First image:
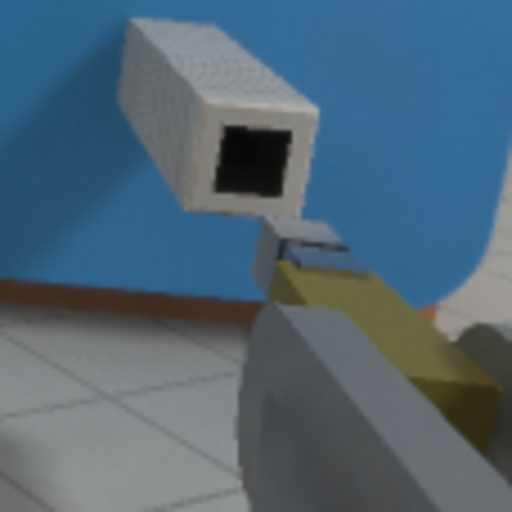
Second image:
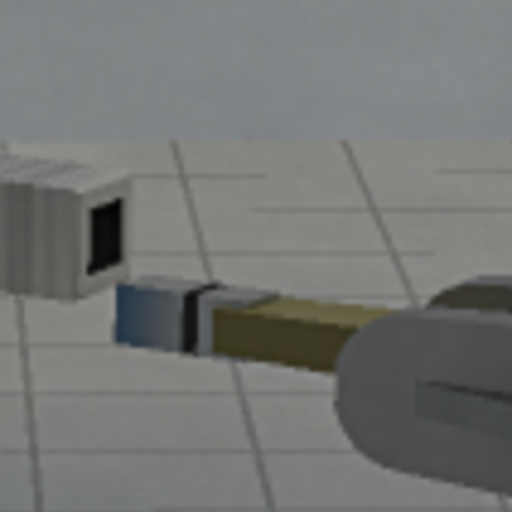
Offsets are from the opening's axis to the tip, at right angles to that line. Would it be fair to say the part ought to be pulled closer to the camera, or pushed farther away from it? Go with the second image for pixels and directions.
pulled

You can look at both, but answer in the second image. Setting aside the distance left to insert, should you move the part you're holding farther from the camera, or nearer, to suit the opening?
Nearer

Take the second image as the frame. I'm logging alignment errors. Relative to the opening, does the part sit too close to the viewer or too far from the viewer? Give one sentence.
It sits too far from the viewer.

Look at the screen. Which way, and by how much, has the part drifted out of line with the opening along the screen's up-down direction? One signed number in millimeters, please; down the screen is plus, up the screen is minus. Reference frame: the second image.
+6 mm

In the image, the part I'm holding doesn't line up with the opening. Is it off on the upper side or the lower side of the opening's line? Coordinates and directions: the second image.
lower
